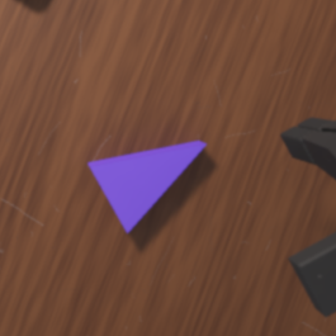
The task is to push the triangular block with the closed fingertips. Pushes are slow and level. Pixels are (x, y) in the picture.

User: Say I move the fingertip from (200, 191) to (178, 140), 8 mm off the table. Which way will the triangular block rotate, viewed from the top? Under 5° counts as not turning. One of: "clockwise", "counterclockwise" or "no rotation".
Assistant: counterclockwise
